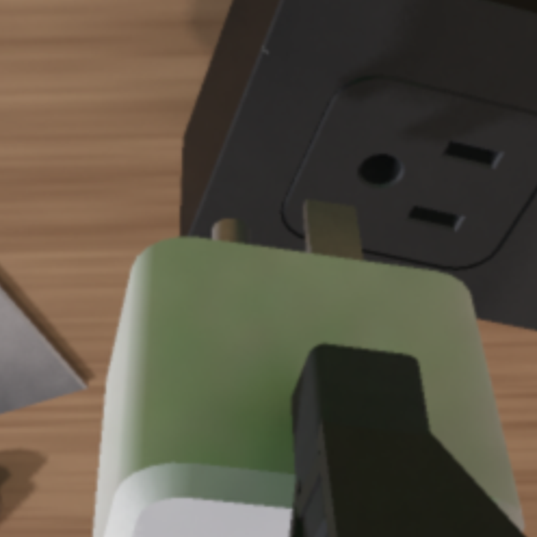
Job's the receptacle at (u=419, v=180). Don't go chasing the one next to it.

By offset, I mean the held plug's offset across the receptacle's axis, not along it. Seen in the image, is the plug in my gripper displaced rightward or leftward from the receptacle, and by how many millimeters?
Leftward, 19.7 mm
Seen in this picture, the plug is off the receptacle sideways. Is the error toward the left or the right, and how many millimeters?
Toward the left, 19.7 mm
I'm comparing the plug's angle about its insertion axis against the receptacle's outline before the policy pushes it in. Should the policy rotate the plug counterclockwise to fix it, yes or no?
No.
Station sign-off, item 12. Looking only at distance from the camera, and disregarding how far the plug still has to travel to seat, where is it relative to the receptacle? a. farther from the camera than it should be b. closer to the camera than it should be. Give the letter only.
b
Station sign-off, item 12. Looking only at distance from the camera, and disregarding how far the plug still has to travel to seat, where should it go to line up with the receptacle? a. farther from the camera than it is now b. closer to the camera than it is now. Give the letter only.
a
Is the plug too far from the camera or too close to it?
Too close to the camera, by 8.7 mm.
